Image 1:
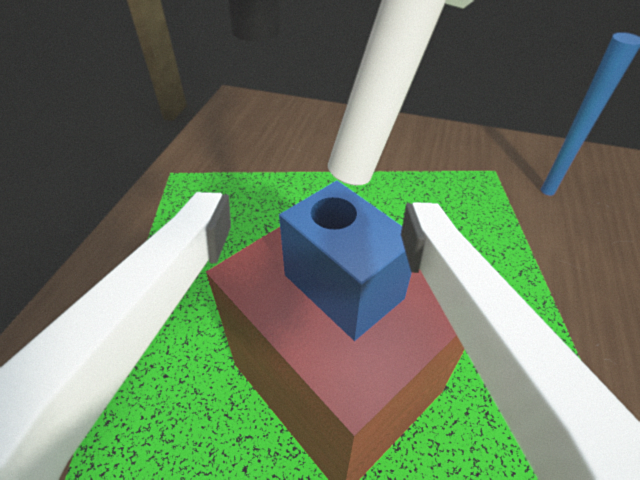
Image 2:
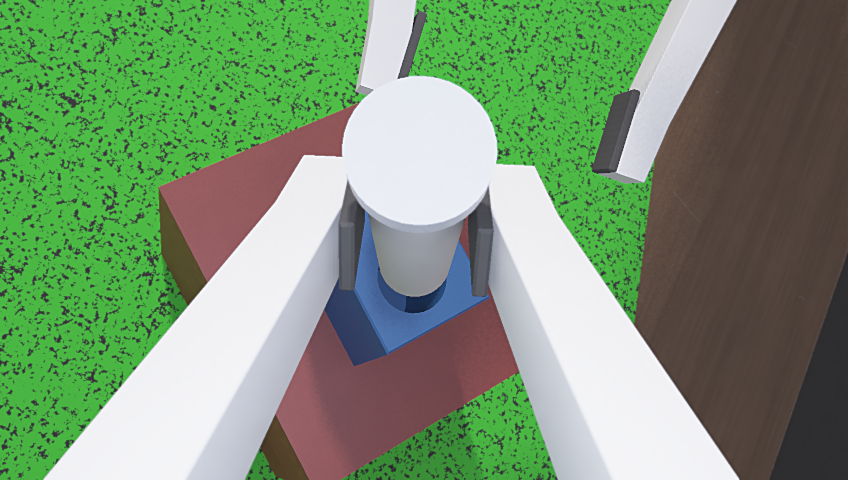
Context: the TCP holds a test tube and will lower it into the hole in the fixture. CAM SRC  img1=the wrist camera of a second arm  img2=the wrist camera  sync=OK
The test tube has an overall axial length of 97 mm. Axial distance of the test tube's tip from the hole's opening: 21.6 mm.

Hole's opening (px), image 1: (333, 212)
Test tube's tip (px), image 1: (348, 172)
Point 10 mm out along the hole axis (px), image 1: (334, 196)
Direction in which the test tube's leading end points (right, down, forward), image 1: [-0.26, 0.71, 0.65]
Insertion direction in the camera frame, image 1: [0.00, 0.67, 0.74]
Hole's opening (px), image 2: (412, 277)
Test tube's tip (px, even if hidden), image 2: (414, 261)
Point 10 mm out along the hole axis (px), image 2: (422, 271)
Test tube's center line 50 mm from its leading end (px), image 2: (416, 220)
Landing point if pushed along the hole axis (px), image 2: (393, 276)
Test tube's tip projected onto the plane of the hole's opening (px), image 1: (346, 211)
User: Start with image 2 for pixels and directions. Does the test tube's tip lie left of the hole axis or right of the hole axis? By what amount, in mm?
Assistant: Left, 6 mm
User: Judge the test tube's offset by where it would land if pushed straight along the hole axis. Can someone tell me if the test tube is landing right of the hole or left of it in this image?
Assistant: It's landing left of it.
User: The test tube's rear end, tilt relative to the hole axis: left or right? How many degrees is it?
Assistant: Left, 16°
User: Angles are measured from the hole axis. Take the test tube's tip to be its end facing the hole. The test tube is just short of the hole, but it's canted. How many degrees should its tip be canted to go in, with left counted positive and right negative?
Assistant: +16°
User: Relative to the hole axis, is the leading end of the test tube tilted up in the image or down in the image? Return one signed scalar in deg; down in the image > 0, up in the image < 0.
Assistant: -2
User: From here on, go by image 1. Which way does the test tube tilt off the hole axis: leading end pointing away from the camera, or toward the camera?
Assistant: Toward
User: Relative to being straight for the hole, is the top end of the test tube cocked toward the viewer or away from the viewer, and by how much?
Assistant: Away from the viewer, 7°
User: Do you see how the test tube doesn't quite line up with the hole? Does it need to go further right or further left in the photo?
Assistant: It needs to go further left.
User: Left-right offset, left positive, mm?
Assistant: -5 mm
